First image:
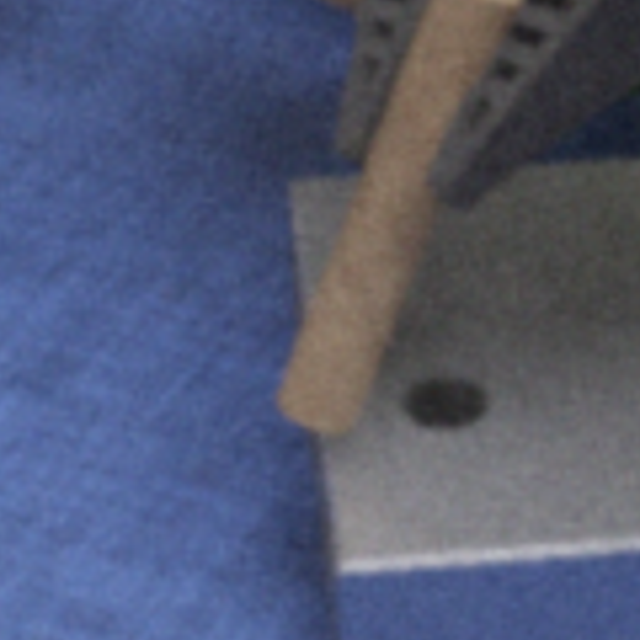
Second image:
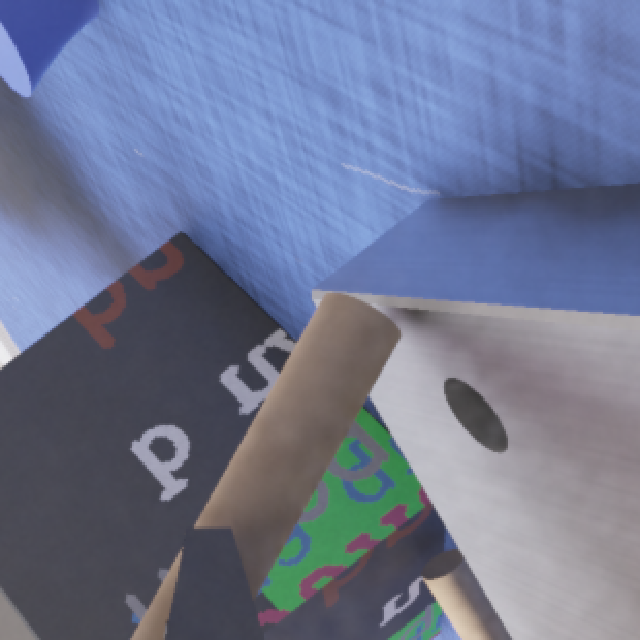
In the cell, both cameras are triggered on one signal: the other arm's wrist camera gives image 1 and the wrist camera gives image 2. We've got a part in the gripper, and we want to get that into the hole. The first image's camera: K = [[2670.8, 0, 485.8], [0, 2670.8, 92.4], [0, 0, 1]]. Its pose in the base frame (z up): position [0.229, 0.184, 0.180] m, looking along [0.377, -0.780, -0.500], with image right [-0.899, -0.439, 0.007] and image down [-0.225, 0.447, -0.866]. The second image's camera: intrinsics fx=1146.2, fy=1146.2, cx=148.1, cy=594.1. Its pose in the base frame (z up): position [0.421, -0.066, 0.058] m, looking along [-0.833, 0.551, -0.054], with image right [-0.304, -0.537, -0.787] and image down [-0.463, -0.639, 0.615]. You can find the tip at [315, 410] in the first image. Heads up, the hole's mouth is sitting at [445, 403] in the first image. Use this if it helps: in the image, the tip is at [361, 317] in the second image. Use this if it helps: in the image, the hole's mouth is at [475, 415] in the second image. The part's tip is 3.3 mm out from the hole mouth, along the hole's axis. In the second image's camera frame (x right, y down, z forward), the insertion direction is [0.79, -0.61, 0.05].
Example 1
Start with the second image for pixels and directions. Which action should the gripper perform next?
Swing the part's back end 22.7° up in the image, pivoting on its tip. Shift the part 13.9 mm down in the image and 1.4 mm away from the camera. Then slide it straight in.
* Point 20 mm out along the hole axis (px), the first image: [445, 237]
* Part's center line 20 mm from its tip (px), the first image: [384, 234]
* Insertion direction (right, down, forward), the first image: [-0.01, 0.87, 0.50]
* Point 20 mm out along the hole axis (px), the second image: [311, 543]
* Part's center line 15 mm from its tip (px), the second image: [284, 456]
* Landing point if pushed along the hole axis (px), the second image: [389, 296]
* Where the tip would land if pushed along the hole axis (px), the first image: [316, 437]
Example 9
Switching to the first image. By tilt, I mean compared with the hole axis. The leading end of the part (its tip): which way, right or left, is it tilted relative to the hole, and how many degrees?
Left, 20.6°
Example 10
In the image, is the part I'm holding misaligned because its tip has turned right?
No
